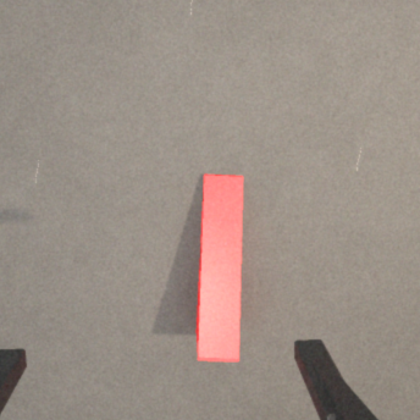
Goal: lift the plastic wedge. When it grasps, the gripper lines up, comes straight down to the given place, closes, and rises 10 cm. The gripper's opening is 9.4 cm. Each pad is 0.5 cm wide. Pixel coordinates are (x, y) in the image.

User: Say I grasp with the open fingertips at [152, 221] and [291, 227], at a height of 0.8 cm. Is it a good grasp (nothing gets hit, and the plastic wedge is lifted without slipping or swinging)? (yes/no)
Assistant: yes
